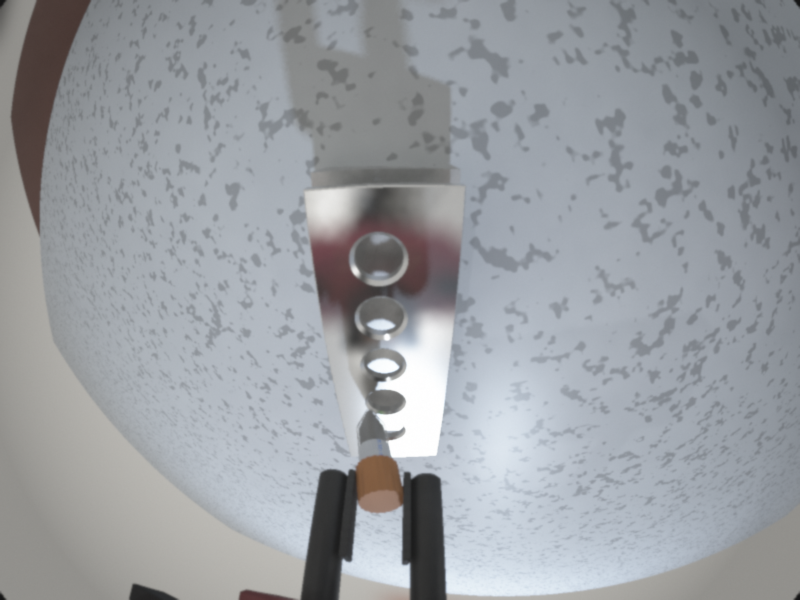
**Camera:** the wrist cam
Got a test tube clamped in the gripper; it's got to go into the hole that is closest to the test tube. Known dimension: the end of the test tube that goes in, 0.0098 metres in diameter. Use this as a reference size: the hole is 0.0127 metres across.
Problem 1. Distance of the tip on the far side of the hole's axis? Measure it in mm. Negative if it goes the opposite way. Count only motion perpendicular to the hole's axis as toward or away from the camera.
2.2

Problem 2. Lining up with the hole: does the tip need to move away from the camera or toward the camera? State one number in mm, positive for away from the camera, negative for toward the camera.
-2.2

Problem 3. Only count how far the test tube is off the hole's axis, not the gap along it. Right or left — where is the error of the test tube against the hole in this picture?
Left

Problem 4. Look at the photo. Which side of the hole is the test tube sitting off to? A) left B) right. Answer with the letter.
A

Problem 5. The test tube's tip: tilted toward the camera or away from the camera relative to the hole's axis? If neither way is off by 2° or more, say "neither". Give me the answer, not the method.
away

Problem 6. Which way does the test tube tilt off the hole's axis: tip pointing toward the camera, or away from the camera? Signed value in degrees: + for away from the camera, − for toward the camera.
10

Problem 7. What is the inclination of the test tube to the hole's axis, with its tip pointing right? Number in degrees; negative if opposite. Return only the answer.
-7

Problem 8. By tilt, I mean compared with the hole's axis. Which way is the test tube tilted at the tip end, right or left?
Left

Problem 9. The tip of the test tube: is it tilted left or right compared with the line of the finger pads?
left
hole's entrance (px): x=385, y=402
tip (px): x=369, y=410
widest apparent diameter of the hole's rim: 36 px
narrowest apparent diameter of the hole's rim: 23 px
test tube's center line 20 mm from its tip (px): x=374, y=453
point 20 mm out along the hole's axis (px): x=385, y=450
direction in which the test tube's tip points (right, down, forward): [-0.16, -0.36, 0.92]
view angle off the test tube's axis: 42°
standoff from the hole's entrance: 2.3 mm
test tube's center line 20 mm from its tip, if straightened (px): x=366, y=459
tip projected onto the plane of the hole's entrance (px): x=369, y=405
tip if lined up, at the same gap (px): x=385, y=407
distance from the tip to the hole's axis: 6.1 mm
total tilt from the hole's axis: 12°
